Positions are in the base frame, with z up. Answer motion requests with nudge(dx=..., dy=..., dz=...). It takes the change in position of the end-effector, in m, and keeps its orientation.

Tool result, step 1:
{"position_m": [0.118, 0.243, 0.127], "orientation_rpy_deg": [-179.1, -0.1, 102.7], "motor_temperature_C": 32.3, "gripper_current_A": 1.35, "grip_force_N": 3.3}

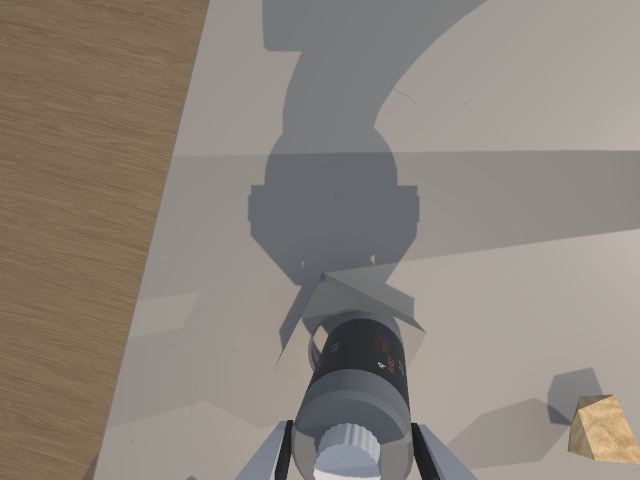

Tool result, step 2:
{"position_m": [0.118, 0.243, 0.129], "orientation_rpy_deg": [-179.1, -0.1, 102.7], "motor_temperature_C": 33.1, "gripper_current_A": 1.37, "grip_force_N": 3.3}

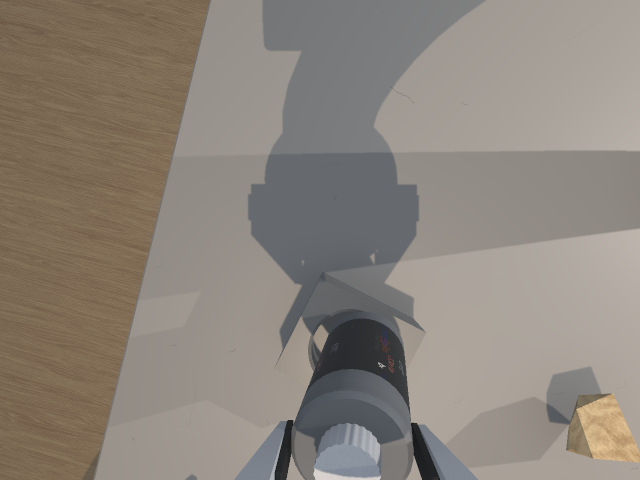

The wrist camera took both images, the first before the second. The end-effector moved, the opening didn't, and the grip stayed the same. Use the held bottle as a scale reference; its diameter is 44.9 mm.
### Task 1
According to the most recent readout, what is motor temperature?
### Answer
33.1 C

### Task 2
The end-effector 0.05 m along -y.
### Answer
nudge(dx=0.000, dy=-0.050, dz=0.000)
